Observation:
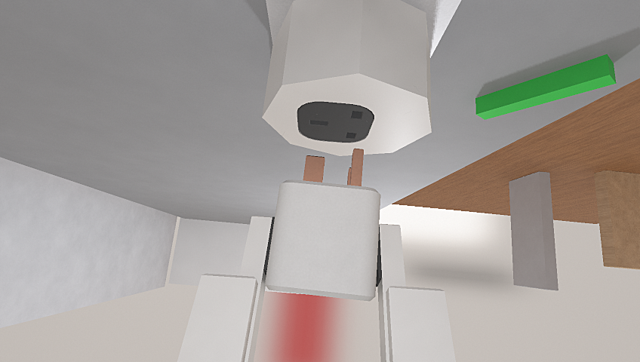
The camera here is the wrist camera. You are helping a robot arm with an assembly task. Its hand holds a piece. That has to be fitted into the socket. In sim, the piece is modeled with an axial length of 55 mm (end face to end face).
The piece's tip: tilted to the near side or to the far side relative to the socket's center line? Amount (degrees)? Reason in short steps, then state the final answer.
If it were straight, the piece would be seen about 69° from end-on
It's seen about 69° from end-on
Its back end leans 69 - 69 = 0°
Final answer: 0°

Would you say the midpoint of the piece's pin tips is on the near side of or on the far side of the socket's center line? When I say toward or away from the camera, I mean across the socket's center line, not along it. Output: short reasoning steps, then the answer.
Tip at [333, 159], socket at [334, 124]
Gap along the axis ≈ 23.1 mm
Pushed straight in, it lands at [336, 111]
Its miss has a component of 13.8 px to the near side
Scale that way ≈ 1.03 px/mm
Offset = 13.8 / 1.03 = 13.4 mm
Final answer: Near side

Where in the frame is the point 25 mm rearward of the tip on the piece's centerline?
[327, 216]

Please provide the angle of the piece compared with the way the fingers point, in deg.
19

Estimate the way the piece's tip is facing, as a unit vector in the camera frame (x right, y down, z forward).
[0.11, -0.95, 0.30]

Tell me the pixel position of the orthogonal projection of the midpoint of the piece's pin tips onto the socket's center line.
[330, 169]
